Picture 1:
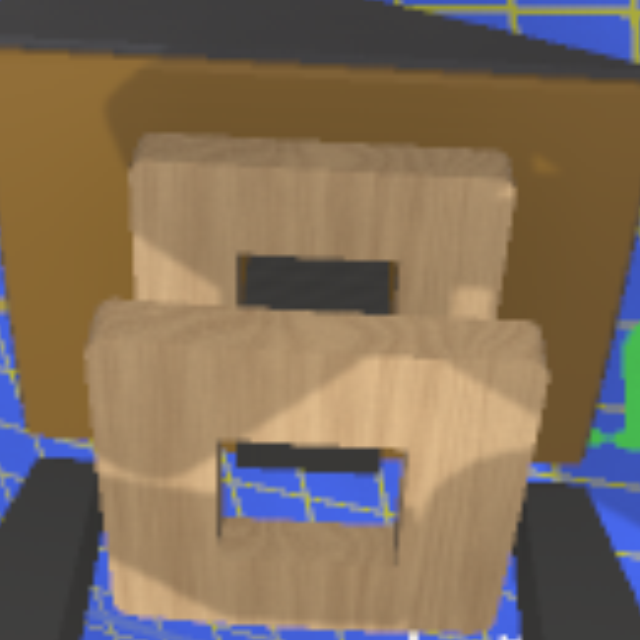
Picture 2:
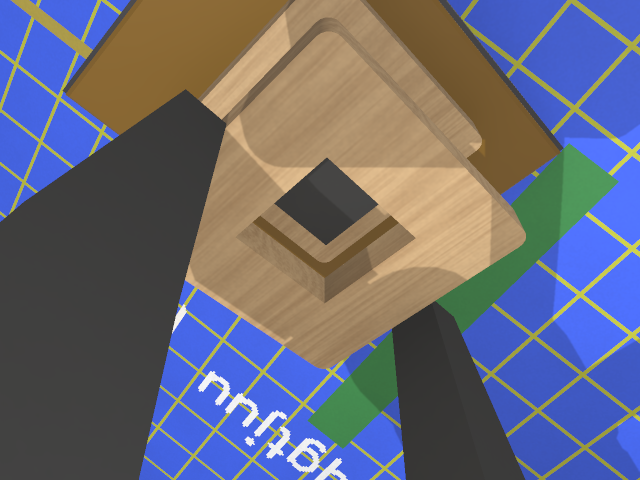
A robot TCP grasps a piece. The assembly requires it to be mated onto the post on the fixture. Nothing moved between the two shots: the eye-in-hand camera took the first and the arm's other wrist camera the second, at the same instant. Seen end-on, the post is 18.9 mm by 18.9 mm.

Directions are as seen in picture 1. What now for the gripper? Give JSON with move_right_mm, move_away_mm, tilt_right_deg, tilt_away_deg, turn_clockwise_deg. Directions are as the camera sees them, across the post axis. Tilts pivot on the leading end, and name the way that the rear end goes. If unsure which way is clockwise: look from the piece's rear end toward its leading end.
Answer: {"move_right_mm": -0.5, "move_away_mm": -0.9, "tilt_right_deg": 0, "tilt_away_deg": 0, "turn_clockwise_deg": 0}
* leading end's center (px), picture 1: [311, 464]
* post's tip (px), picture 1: [309, 421]
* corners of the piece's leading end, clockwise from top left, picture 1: [94, 295], [544, 319], [488, 592], [122, 573]
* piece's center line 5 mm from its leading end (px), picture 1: [310, 494]
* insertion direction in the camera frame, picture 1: [0.02, -0.47, 0.89]
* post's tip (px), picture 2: [326, 189]
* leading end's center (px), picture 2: [325, 213]
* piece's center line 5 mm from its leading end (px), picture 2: [325, 230]
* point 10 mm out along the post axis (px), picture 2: [327, 219]
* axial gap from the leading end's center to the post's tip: 7 mm
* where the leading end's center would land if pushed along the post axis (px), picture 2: [325, 194]
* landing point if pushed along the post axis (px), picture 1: [313, 426]
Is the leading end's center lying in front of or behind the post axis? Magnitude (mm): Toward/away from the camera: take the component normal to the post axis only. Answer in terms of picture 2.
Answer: behind, 1 mm
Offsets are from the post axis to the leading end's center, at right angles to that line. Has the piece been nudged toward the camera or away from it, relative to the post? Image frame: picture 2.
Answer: Away from it
